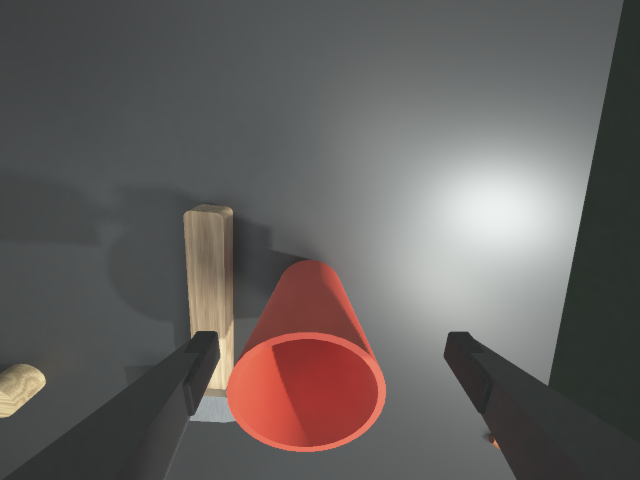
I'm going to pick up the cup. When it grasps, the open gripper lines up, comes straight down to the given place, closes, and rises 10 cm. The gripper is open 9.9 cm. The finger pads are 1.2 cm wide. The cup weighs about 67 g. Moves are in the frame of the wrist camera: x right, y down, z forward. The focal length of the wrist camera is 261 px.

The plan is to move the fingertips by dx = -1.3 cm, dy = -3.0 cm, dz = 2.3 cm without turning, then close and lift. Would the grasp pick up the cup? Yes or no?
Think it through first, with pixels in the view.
Open fingertips: (212, 269) and (401, 271)
Their height above the table: 6.8 cm
Way in: clear.
Between the pads: nothing. They close 0.7 cm to the side of it.
Answer: No
